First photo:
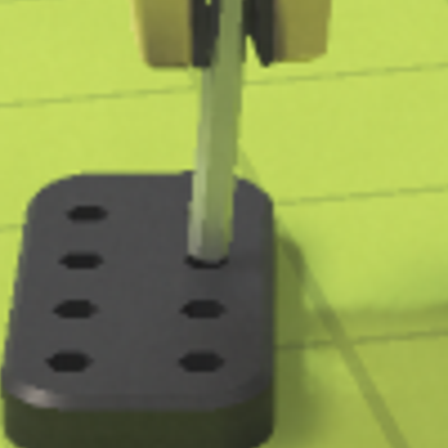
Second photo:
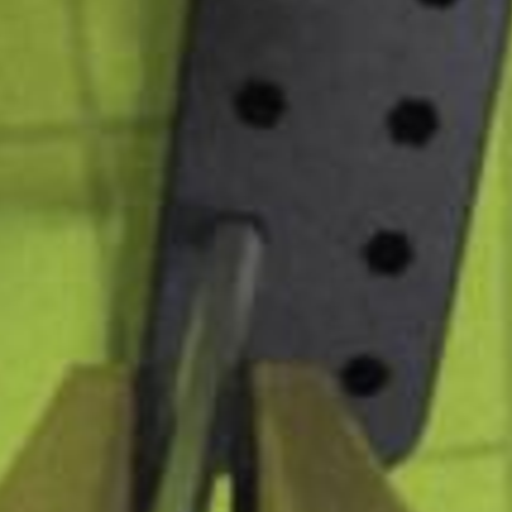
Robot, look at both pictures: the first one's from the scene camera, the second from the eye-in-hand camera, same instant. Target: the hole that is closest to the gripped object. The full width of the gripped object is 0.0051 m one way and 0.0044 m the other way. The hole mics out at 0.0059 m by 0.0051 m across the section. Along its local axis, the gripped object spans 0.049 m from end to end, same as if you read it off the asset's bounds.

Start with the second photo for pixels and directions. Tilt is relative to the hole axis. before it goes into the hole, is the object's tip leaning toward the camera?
yes

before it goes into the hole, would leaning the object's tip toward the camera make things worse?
yes

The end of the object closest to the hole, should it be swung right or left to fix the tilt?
It should be swung left.

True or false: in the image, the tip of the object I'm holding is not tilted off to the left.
True

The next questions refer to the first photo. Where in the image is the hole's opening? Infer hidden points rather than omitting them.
(206, 260)

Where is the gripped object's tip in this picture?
(207, 256)

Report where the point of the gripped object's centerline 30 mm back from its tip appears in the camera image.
(228, 19)

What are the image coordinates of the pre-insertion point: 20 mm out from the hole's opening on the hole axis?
(199, 107)

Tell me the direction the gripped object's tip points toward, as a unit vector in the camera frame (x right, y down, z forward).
[-0.07, 0.99, 0.12]

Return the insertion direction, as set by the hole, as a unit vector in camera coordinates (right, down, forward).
[0.07, 0.97, 0.22]

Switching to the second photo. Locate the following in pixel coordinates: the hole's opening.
(239, 237)

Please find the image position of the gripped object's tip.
(237, 239)

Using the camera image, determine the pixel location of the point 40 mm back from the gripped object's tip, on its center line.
(182, 494)

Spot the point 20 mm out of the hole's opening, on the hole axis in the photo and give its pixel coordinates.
(245, 332)

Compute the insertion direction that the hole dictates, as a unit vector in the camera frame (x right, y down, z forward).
[0.00, -0.35, 0.94]

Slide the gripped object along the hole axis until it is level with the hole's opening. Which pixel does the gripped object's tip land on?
(237, 237)

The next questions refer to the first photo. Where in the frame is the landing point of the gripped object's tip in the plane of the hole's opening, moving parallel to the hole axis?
(207, 260)

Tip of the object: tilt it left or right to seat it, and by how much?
Right by 7°

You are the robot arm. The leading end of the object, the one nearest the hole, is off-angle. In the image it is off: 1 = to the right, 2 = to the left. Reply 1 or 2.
2
